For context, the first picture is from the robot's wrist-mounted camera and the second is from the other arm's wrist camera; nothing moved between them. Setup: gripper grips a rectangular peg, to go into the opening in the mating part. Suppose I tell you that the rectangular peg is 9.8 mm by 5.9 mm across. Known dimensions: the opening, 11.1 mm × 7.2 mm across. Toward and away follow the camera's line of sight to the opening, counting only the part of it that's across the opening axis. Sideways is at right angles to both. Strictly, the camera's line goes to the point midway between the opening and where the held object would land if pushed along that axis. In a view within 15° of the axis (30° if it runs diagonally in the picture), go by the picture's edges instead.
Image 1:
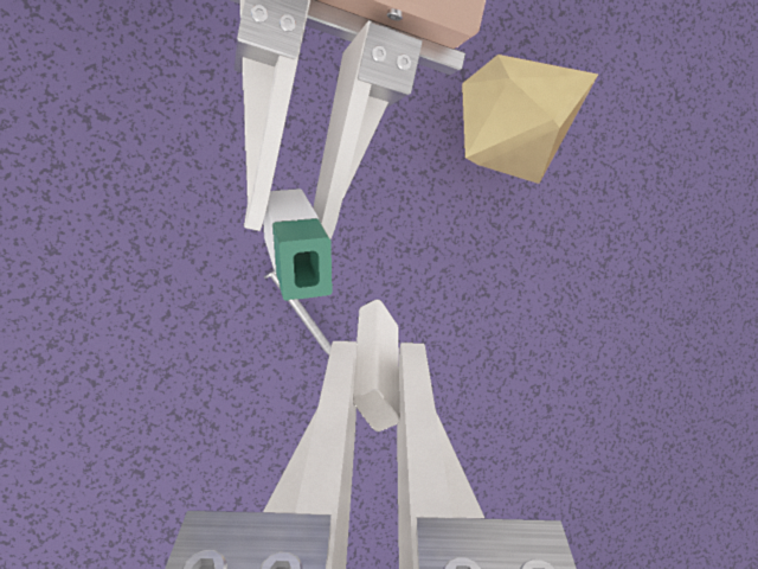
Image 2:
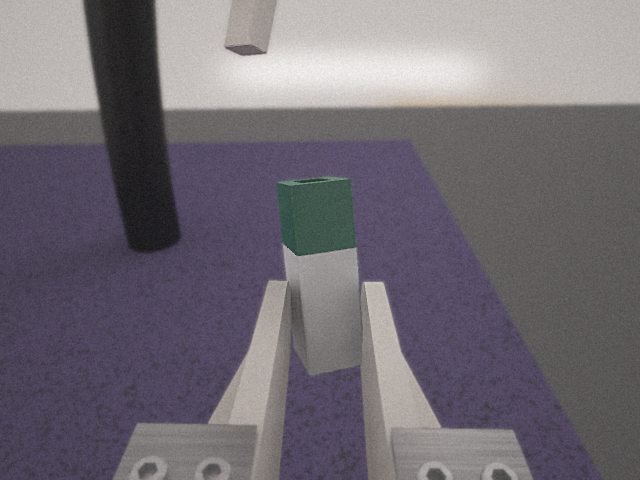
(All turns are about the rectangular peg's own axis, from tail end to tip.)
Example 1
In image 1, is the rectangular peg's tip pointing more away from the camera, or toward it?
away

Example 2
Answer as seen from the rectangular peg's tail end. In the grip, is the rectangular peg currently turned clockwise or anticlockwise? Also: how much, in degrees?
32° anticlockwise

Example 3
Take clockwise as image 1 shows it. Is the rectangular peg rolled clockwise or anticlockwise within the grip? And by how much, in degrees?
32° anticlockwise

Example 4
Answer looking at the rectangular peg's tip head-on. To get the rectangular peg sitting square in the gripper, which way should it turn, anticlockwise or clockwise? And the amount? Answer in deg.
32° anticlockwise
